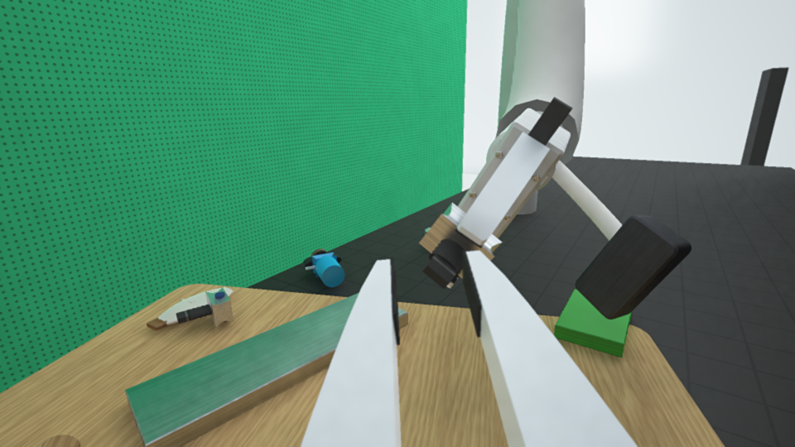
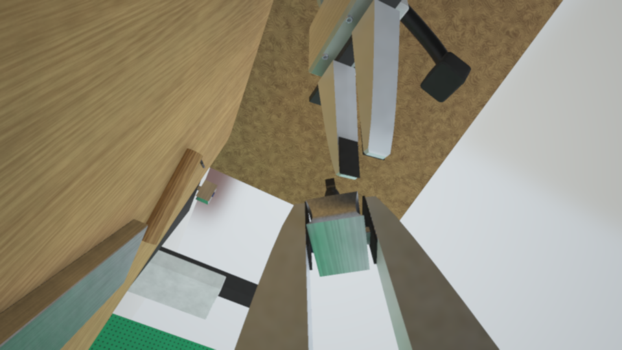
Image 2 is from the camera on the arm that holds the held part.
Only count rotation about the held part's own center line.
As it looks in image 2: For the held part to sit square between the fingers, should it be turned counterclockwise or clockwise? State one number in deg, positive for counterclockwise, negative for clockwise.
-5
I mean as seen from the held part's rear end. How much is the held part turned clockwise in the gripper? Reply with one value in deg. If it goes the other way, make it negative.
-5
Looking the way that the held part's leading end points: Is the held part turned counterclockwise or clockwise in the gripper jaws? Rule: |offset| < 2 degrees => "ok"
Counterclockwise
